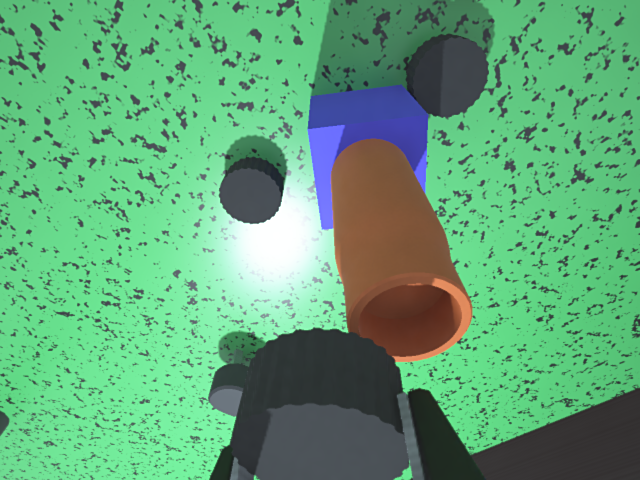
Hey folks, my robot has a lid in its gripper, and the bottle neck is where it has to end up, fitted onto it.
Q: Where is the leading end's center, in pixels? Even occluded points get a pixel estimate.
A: (324,380)

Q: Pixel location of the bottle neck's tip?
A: (409,323)

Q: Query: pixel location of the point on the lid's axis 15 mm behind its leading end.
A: (320,445)

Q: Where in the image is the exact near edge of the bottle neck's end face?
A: (407,276)

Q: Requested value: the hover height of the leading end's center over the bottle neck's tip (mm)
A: 9 mm

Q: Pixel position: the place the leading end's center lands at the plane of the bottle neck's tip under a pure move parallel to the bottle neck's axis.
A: (323,348)

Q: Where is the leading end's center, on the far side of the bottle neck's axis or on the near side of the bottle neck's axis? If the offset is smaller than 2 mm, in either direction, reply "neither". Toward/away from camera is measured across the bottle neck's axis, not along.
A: Far side

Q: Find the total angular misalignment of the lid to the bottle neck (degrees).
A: 3°
